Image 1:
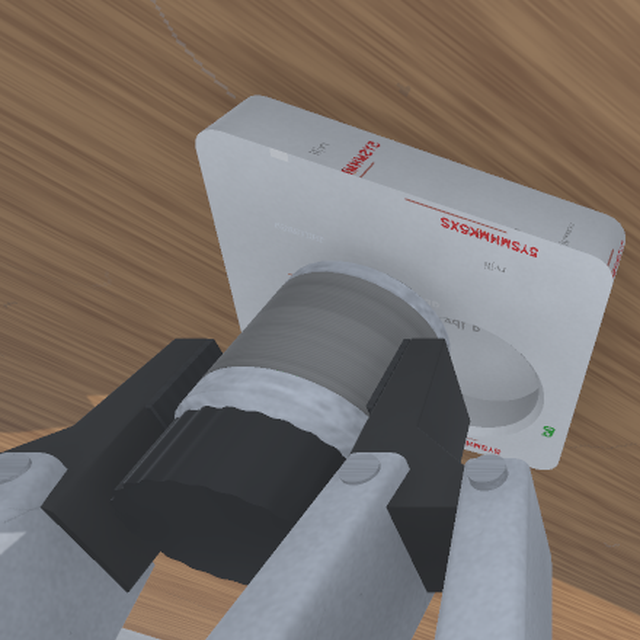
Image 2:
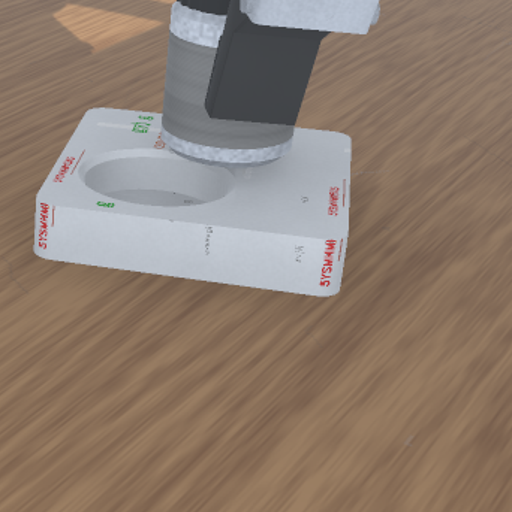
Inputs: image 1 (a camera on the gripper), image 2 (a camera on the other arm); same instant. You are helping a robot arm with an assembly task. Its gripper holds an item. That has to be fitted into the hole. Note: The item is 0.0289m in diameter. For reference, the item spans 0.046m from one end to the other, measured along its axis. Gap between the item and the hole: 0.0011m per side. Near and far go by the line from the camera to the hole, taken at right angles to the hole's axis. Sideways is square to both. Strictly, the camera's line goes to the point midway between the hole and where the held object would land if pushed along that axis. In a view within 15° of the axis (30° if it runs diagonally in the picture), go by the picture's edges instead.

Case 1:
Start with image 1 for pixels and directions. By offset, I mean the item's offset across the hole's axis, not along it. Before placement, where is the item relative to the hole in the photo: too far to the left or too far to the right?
It's too far to the left.
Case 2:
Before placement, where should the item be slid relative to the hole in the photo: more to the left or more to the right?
It should be slid more to the right.
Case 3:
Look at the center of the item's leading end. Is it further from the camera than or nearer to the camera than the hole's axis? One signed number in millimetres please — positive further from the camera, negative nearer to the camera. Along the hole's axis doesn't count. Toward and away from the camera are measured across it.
-7.9
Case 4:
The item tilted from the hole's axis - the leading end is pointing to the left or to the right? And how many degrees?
0.0°
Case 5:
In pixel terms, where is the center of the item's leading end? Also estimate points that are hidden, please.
[374, 321]
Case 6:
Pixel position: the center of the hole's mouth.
[460, 382]
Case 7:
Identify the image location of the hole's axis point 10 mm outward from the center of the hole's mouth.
[442, 419]
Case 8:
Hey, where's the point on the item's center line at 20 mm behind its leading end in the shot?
[320, 401]
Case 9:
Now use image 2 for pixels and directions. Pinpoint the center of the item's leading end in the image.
[224, 147]
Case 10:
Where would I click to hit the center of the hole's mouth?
[156, 176]
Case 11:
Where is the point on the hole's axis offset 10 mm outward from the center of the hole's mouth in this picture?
[159, 133]
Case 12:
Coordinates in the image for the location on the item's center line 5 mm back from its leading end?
[226, 126]
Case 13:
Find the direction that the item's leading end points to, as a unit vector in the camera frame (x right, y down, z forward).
[-0.01, 0.92, 0.40]
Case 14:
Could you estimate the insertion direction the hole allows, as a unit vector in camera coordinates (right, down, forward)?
[-0.01, 0.92, 0.40]
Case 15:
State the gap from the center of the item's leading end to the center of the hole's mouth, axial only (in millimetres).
2.7
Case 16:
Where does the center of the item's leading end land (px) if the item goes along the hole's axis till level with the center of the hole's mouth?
[223, 158]
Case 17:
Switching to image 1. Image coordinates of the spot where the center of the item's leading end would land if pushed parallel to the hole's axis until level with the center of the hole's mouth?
[380, 311]
